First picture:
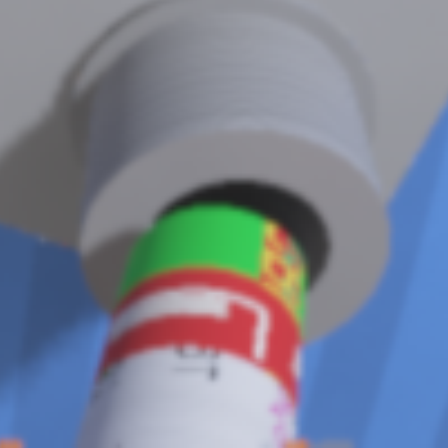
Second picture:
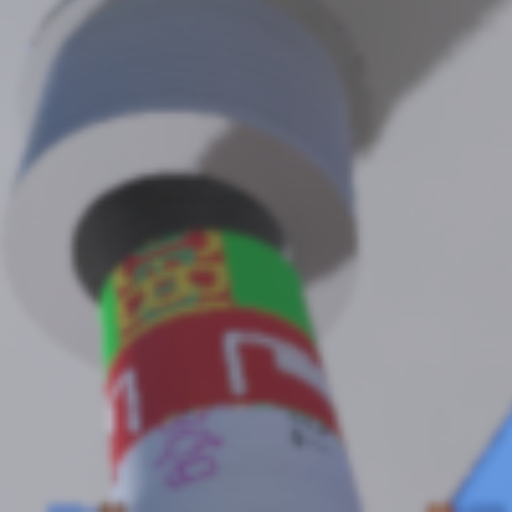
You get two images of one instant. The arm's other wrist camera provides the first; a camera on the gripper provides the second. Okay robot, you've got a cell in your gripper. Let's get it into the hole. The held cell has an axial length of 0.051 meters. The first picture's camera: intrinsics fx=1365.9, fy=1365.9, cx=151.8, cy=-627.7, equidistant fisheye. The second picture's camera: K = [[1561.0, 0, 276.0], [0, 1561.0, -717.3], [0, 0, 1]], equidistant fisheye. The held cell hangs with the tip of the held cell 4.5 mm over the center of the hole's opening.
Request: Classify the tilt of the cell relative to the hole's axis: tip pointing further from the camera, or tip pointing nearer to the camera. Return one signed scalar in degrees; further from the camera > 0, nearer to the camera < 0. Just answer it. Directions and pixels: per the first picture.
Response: +3

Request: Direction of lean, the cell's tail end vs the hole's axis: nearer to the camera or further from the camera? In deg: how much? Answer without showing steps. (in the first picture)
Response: 3° nearer

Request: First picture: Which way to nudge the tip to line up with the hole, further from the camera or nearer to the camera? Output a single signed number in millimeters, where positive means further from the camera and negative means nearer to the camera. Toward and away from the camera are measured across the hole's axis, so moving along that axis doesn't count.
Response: +1.2

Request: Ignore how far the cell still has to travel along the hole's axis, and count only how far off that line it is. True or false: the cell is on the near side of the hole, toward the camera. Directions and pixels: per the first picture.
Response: True

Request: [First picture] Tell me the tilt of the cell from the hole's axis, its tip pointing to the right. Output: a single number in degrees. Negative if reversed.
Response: +8

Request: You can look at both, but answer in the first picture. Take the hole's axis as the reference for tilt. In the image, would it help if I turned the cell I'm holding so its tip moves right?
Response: No
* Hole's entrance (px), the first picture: x=236, y=252
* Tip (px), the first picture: x=216, y=274
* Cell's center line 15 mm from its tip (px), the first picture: x=196, y=388
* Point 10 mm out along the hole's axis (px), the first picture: x=243, y=325
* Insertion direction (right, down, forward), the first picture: [0.00, -0.01, 1.00]
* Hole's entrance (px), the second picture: x=179, y=258
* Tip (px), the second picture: x=202, y=306
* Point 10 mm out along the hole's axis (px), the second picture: x=171, y=339
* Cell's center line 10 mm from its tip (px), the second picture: x=217, y=395
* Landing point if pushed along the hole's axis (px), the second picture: x=205, y=270
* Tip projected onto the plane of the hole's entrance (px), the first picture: x=214, y=243
